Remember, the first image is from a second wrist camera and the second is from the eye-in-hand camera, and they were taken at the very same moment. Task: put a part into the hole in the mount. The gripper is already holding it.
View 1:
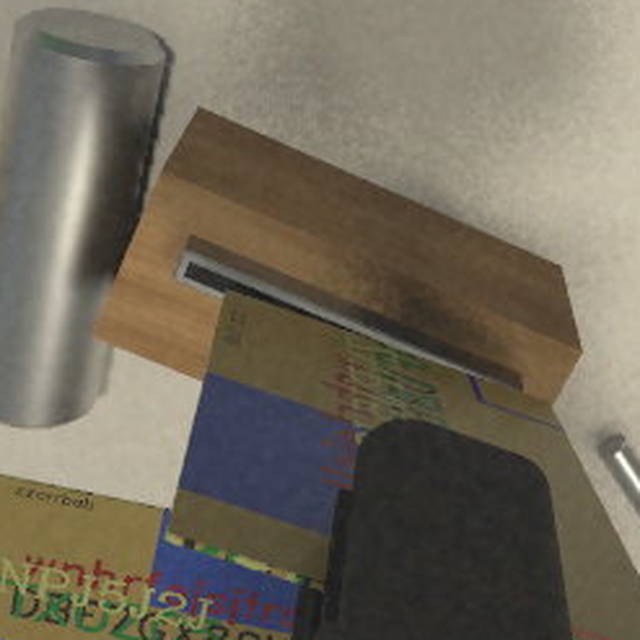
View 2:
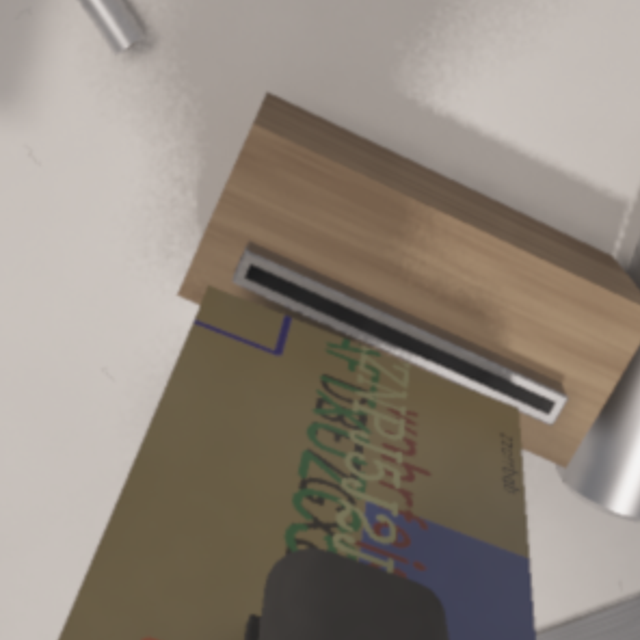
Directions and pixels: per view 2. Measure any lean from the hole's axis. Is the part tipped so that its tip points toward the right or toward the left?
Its tip points toward the right.
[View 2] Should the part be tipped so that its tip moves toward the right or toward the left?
Its tip should move toward the left.
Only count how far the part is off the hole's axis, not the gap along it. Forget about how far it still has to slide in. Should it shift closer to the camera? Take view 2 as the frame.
No
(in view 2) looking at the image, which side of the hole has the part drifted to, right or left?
left
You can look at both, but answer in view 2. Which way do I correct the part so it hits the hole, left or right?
right
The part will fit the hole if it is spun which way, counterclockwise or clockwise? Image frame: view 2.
clockwise
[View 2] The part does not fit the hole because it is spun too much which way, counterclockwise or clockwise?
counterclockwise
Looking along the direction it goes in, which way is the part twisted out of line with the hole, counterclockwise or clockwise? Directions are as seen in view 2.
It's twisted 3.3° counterclockwise out of line.
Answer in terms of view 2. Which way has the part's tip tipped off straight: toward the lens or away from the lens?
Toward the lens, by 8.2°.
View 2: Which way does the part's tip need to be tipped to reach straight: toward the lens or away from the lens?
Away from the lens, by 8.2°.
